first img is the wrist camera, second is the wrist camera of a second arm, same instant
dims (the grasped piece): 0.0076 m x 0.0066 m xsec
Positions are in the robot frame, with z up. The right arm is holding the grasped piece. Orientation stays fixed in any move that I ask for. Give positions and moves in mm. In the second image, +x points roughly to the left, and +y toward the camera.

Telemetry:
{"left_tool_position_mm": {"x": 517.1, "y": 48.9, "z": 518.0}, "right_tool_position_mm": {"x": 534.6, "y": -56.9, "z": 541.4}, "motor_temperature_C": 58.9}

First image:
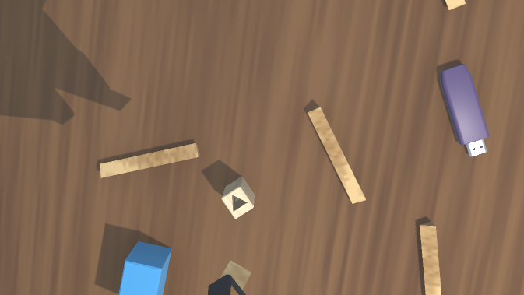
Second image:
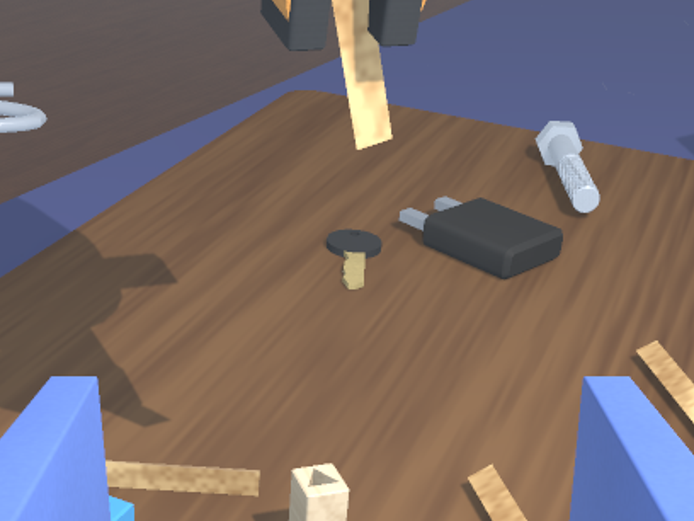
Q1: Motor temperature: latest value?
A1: 58.9 C

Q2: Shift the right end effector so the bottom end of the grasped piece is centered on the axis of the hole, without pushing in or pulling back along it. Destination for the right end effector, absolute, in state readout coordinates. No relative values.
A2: {"x": 539.1, "y": -57.6, "z": 541.4}

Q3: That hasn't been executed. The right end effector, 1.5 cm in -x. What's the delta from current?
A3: {"x": -15.0, "y": 0.0, "z": 0.0}
